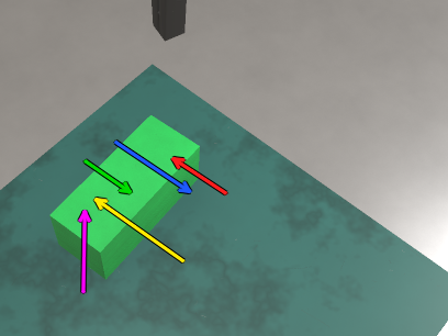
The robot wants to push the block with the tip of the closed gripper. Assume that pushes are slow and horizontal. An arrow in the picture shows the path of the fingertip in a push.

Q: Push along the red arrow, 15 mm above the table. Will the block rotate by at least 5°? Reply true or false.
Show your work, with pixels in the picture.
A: The push goes from (225, 193) to (173, 158).
In the picture, it goes mostly left.
The center of mass is at (128, 195). Projected to the push's height, it's at (129, 201).
The push's line passes above the center of mass.
Pushing left, above the center of mass, turns it counterclockwise.
Answer: true
